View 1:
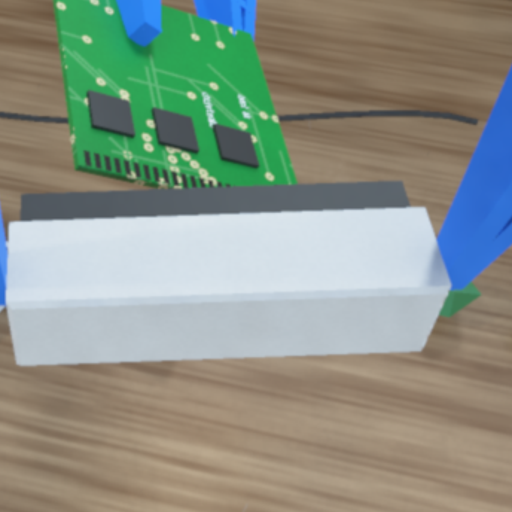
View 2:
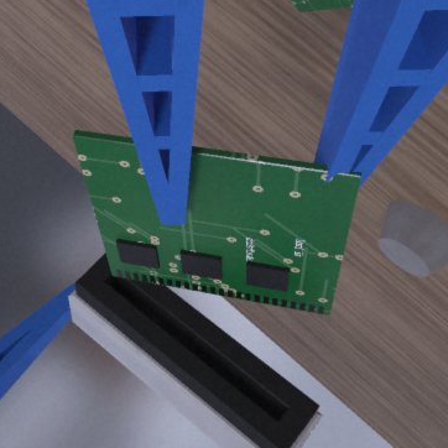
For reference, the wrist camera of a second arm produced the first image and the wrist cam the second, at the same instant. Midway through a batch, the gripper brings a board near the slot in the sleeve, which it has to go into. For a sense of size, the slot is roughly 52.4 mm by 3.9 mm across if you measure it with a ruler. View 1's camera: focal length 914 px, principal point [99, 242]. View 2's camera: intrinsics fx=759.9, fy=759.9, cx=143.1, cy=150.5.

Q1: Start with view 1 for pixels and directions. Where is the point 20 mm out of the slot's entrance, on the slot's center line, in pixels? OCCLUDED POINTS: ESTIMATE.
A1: [197, 132]
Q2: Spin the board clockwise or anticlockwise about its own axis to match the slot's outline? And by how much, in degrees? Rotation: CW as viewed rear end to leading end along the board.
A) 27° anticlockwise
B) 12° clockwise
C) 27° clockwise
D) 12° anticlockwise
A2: C
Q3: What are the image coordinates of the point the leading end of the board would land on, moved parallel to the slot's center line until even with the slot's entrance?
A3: [204, 246]
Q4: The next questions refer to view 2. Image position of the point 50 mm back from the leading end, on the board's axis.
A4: [212, 165]
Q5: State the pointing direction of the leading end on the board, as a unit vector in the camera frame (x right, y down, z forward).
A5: [0.10, 0.59, 0.80]
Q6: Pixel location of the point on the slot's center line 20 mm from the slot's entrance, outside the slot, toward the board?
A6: [196, 304]
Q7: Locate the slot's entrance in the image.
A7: [191, 340]
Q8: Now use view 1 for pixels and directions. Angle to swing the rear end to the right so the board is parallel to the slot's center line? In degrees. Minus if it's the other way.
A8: +4
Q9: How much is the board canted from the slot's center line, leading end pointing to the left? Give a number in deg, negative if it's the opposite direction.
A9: -4
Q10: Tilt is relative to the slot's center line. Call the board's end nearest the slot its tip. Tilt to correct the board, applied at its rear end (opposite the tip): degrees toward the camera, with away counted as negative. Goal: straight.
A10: -5°
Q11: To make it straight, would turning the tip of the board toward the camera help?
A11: Yes
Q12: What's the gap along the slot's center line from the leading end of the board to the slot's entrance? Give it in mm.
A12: 12.2 mm
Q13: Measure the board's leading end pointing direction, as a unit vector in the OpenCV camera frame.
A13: [0.11, 0.81, -0.58]
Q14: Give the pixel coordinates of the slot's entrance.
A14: [208, 214]
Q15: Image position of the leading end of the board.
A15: [198, 195]
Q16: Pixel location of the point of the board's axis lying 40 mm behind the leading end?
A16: [165, 49]
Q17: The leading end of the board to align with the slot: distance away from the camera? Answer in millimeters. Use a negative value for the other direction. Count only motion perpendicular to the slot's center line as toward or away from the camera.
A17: -8.6
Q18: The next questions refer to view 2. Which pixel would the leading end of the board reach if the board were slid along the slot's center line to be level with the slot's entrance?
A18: [213, 314]
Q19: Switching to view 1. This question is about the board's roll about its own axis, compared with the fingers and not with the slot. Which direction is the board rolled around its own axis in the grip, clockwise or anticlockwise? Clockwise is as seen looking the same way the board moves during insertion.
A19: Clockwise
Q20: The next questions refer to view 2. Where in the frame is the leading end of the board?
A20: [218, 292]
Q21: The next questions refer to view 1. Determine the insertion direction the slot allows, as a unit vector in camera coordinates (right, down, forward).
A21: [0.03, 0.77, -0.64]
